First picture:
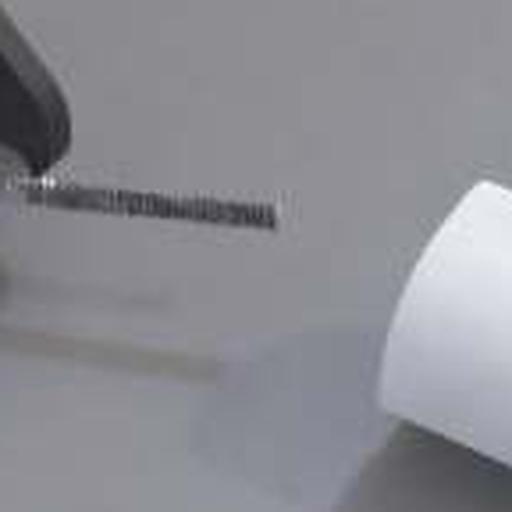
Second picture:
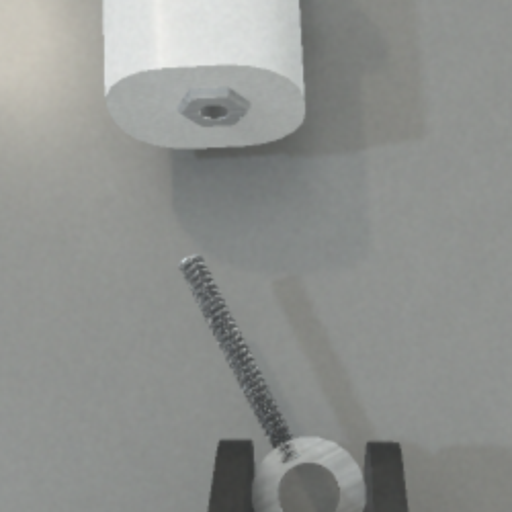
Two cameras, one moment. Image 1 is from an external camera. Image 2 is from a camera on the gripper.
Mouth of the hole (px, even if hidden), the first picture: (423, 285)
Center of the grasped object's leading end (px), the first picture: (279, 218)
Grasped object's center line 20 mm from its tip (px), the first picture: (116, 201)
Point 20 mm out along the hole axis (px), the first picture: (271, 220)
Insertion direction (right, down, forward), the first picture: [0.85, 0.37, -0.38]
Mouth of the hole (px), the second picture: (214, 112)
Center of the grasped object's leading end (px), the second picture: (189, 260)
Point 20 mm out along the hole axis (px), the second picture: (219, 243)
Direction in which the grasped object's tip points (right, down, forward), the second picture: [-0.46, -0.88, 0.09]
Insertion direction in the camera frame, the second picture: [-0.06, -0.99, 0.14]
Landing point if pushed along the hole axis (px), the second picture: (184, 126)
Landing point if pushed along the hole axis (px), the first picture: (436, 285)
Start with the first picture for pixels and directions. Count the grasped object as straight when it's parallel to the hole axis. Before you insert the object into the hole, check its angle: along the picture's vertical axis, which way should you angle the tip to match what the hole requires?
Down
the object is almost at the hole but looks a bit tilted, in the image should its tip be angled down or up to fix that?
its tip should be angled down.
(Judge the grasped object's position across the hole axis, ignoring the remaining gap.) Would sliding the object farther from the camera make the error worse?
Yes
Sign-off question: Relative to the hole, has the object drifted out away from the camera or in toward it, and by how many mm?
Out away from the camera, 6.2 mm
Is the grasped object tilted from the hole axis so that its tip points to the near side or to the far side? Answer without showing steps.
Far side
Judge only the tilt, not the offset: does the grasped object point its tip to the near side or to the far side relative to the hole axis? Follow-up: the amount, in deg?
17° to the far side
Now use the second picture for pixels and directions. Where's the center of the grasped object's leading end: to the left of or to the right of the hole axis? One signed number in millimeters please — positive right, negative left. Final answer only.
-4.4
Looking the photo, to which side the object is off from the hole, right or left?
Left
